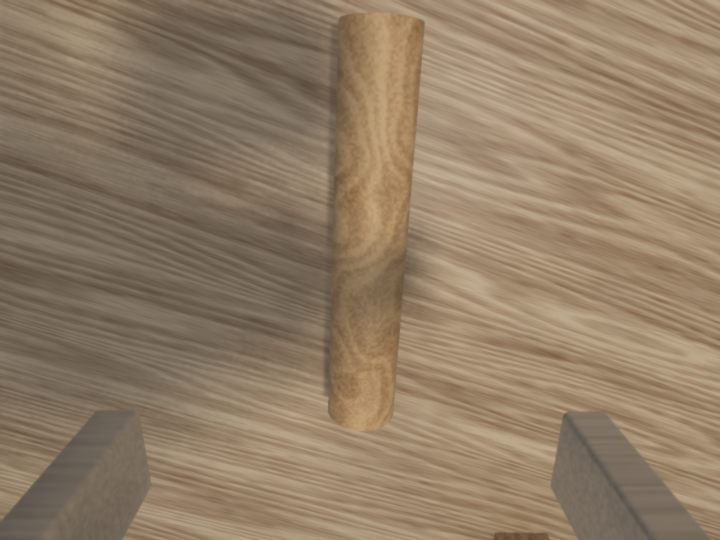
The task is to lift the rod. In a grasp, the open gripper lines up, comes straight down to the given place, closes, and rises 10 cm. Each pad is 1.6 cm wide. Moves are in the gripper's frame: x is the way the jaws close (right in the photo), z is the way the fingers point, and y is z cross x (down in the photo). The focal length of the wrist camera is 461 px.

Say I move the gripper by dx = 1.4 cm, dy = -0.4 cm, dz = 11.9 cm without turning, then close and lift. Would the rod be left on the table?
No

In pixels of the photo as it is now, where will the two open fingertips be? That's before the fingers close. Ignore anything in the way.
(306, 237) and (468, 238)

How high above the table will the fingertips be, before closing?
1.1 cm
